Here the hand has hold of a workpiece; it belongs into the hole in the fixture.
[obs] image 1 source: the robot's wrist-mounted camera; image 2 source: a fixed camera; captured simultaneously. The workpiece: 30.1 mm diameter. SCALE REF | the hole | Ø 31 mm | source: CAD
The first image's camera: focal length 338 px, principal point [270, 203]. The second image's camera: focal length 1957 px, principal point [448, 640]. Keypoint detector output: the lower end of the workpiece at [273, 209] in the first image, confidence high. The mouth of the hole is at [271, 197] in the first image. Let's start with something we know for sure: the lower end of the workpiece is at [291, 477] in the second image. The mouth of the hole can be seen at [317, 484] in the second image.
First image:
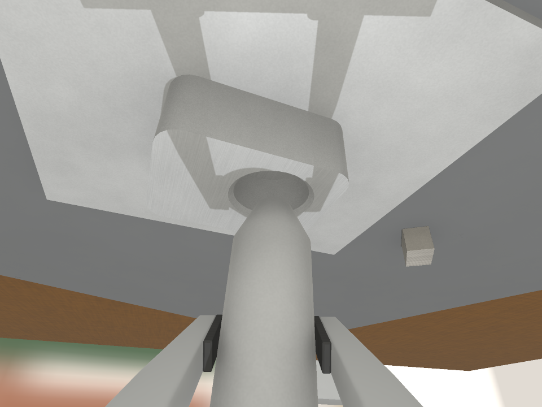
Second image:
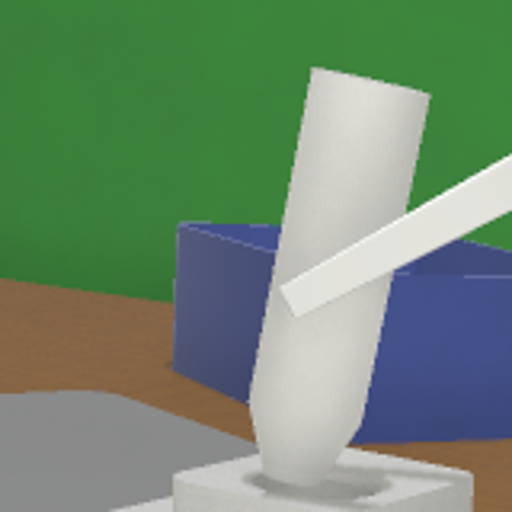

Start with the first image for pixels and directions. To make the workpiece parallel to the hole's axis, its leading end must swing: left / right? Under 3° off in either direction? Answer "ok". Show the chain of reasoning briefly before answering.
Leading end at [273, 209]
50 mm back along its center line: [267, 326]
If it were straight, that would be at [270, 333]
The difference has a component of 2.6 px left
At about 3.01 px/mm, that's 2.6 / 3.01 = 0.9 mm
Its tail end leans asin(0.9 / 50) = 1° that way, so its leading end points right
Final answer: ok
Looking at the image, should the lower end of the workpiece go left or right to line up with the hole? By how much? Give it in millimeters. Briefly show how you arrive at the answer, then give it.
Leading end at [273, 209], hole at [271, 197]
Gap along the axis ≈ 1.2 mm
Pushed straight in, it lands at [273, 206]
Its miss has a component of 2.6 px right
Scale that way ≈ 2.41 px/mm
Offset = 2.6 / 2.41 = 1.1 mm
Final answer: left, 1.1 mm
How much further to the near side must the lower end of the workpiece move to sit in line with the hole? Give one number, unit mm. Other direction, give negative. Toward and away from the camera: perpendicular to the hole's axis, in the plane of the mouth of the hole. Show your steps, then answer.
The first image: leading end at [273, 209], hole at [271, 197]
The second image: leading end at [291, 477], hole at [317, 484]
Let g be the gap along the axis, d the offset away from the first image's camera, and s the offset to the right in the first image
s ≈ 1.1 mm
In the first image it looks 4.8 mm out along the axis: 0.83 g + 0.56 d = 4.8
In the second image it looks -6.8 mm across the axis (right is positive): -0.97 d - 0.24 s = -6.8
Solving: g = 1.2 mm, d = 6.7 mm
Final answer: 6.7
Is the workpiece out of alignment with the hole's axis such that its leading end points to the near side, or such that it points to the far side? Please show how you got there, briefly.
If it were straight, the workpiece would be seen about 58° from end-on
It's seen about 50° from end-on
Its tail end leans 58 - 50 = 8° to the near side, so its leading end points to the far side
Final answer: far side
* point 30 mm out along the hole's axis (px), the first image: [268, 267]
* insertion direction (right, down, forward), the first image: [0.02, -0.84, 0.55]
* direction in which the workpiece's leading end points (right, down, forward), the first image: [0.04, -0.75, 0.66]
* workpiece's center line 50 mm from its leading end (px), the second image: [329, 292]
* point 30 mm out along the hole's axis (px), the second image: [323, 372]
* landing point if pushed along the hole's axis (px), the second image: [291, 482]
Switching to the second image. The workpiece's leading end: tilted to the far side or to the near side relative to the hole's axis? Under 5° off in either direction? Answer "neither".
neither
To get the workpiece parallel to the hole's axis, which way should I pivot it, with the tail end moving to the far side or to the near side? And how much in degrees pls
far side, 1°
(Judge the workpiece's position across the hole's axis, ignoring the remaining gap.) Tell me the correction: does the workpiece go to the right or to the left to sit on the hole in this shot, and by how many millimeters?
To the right, 6.8 millimeters
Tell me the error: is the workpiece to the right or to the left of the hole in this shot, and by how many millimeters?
To the left, 6.8 millimeters
